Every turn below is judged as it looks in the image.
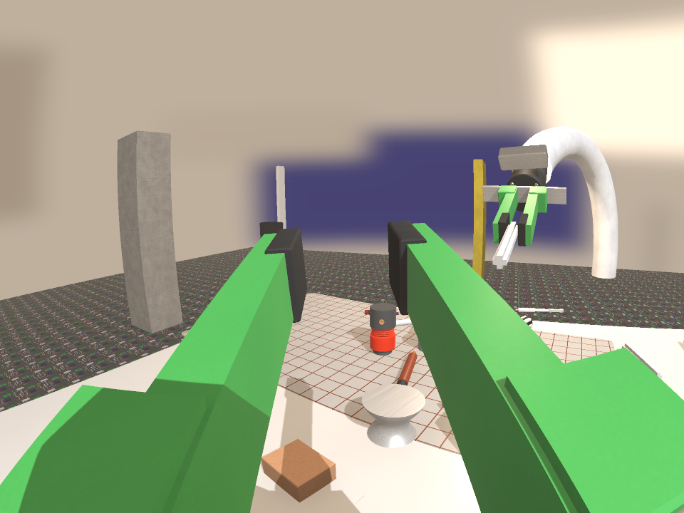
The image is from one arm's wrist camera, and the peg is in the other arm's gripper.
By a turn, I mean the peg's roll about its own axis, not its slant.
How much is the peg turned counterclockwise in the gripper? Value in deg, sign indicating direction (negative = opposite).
+2
